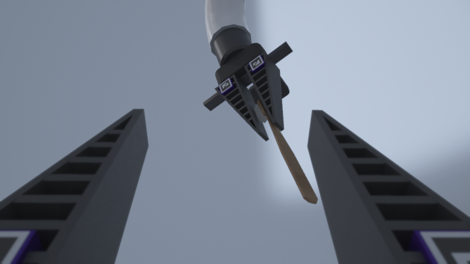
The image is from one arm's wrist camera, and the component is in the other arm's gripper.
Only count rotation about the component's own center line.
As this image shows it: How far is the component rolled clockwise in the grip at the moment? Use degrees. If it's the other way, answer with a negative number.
-21
